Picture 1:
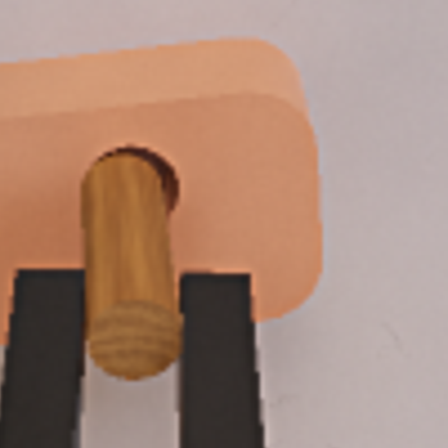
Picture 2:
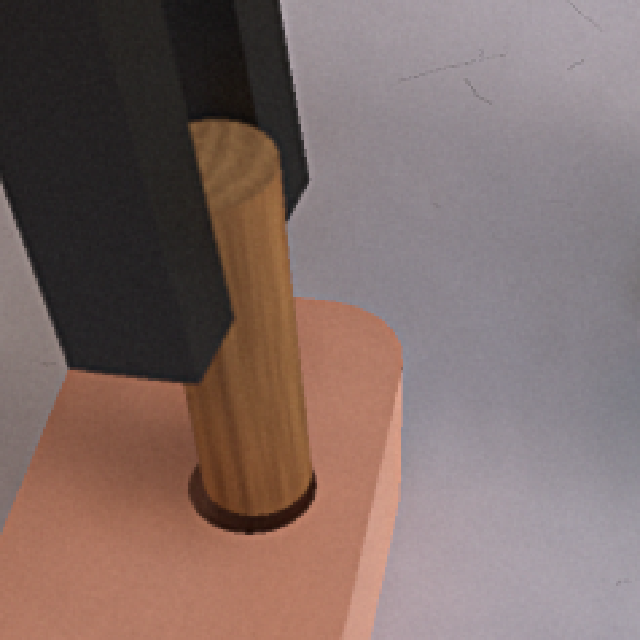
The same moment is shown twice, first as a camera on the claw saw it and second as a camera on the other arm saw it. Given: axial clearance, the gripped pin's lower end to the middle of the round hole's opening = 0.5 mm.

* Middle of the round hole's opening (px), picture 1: x=131, y=190
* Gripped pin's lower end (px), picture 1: x=121, y=191
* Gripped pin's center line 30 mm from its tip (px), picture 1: x=133, y=320
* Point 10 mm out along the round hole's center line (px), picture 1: x=130, y=227
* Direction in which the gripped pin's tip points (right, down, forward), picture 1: [-0.04, -0.58, 0.82]
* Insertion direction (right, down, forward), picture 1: [0.02, -0.56, 0.83]
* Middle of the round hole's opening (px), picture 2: x=252, y=485
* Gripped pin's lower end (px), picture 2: x=257, y=472
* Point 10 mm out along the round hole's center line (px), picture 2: x=244, y=405
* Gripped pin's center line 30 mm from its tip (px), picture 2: x=216, y=207
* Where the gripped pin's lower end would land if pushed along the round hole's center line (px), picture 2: x=257, y=476
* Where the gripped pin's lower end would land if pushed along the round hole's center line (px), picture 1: x=121, y=189

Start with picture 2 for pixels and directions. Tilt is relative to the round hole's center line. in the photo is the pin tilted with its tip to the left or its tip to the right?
right

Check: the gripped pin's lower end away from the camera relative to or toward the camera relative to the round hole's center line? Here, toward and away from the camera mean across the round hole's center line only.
Away

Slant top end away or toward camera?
away
